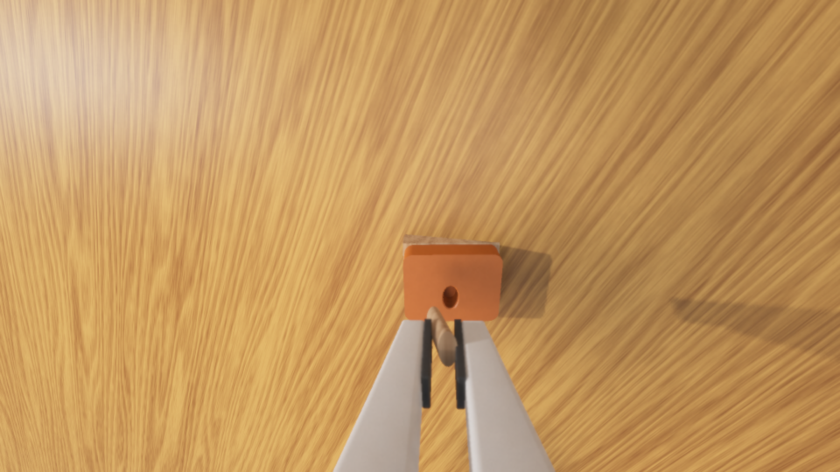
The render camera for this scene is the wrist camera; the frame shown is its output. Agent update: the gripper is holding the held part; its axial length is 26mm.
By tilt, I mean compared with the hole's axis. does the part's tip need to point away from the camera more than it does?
no
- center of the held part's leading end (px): [434, 320]
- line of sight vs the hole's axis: 33 degrees
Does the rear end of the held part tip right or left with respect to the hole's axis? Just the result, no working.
right
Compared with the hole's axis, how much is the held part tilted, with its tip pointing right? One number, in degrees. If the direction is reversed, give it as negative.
-9
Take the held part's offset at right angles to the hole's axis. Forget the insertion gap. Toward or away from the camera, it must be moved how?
Away from the camera
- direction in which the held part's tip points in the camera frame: [-0.11, -0.07, 0.99]
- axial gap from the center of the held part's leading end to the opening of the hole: 31.4 mm
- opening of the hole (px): [450, 297]
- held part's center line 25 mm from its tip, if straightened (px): [436, 372]
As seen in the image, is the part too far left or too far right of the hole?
Too far left
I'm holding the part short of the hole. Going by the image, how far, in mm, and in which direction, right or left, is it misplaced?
7.3 mm, left
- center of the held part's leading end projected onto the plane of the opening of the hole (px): [432, 278]
